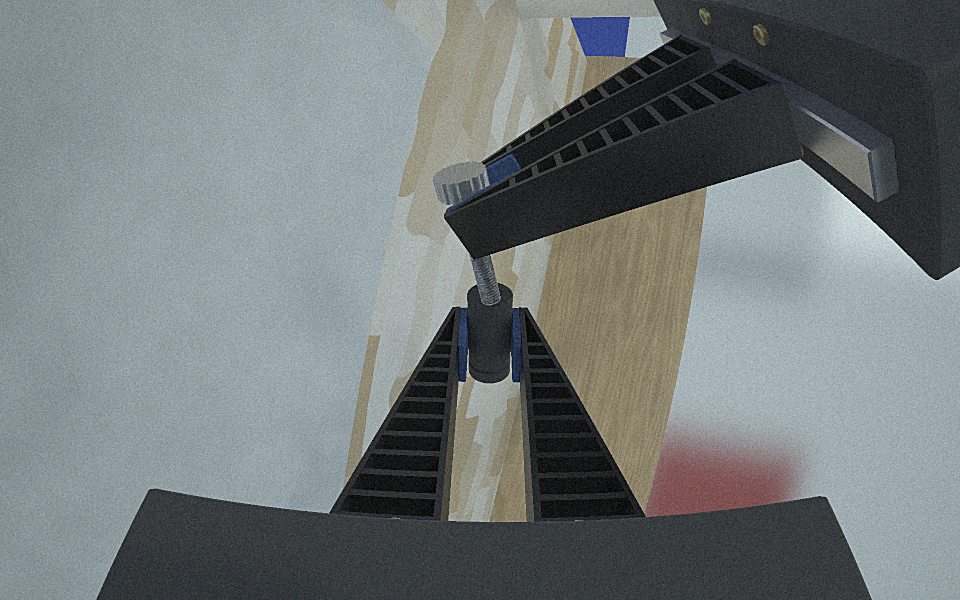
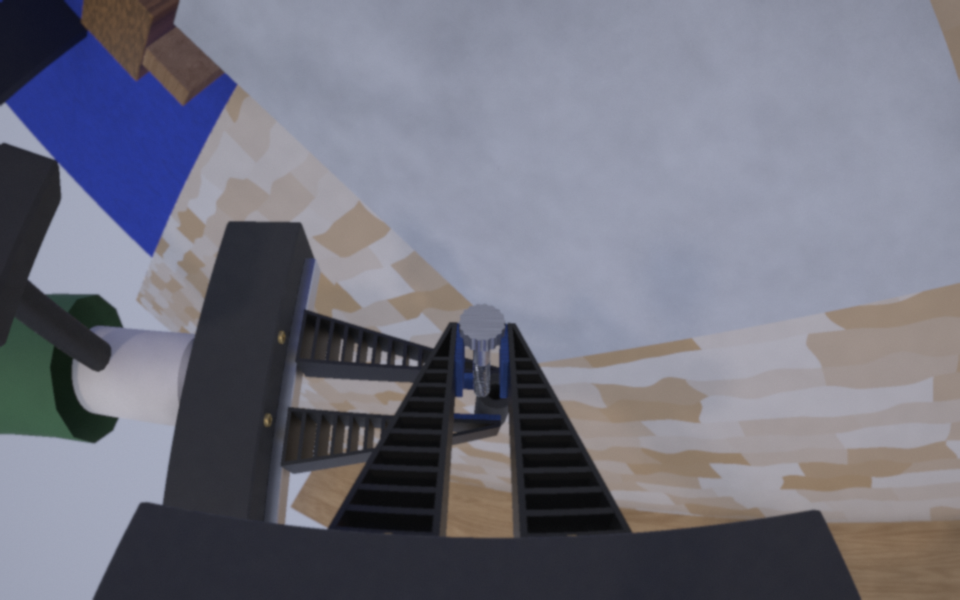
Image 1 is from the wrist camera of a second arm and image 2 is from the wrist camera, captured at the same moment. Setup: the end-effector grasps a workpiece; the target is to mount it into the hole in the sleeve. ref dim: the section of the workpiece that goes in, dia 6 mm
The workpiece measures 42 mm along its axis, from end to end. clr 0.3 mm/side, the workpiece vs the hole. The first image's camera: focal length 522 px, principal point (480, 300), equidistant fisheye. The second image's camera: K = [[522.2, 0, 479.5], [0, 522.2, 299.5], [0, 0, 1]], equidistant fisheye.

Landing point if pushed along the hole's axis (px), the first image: (491, 303)
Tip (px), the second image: (481, 390)
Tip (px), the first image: (491, 299)
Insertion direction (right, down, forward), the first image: [0.00, 0.83, 0.56]
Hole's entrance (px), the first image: (490, 293)
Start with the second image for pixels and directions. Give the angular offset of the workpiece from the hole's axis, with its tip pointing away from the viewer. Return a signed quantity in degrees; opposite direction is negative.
-11
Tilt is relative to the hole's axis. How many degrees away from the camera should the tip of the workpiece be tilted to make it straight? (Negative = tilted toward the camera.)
11°
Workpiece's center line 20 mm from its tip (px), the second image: (481, 361)
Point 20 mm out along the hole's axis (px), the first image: (490, 235)
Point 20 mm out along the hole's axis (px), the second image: (500, 372)
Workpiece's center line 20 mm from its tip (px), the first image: (477, 243)
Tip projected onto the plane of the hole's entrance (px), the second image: (481, 391)
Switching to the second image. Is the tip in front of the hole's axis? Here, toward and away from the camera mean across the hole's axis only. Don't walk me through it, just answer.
Yes
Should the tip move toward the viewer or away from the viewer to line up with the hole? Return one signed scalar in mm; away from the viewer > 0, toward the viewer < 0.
1.3
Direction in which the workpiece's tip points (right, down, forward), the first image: [0.21, 0.79, 0.58]
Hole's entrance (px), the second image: (495, 391)
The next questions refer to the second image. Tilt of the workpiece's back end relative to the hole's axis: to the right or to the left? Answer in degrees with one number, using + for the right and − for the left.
-4
